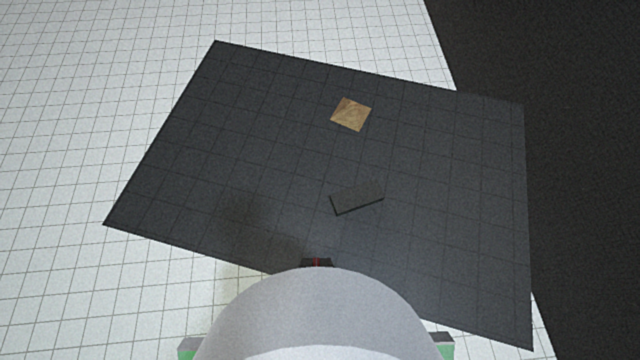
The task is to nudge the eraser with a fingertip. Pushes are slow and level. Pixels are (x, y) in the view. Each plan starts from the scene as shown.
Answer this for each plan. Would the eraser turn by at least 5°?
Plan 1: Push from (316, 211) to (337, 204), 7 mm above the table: No
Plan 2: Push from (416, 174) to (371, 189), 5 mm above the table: No
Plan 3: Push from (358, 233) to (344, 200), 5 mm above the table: Yes
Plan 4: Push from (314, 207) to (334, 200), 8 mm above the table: No
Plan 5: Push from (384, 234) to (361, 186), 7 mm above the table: Yes
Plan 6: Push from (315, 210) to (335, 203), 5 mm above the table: No
